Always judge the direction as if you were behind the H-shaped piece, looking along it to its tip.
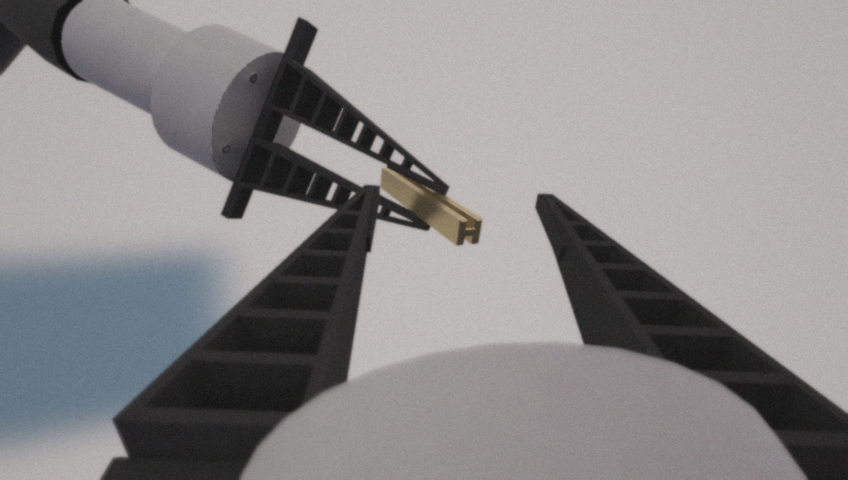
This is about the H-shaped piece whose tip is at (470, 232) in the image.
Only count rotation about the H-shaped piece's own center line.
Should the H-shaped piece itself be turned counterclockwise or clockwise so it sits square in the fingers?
Counterclockwise
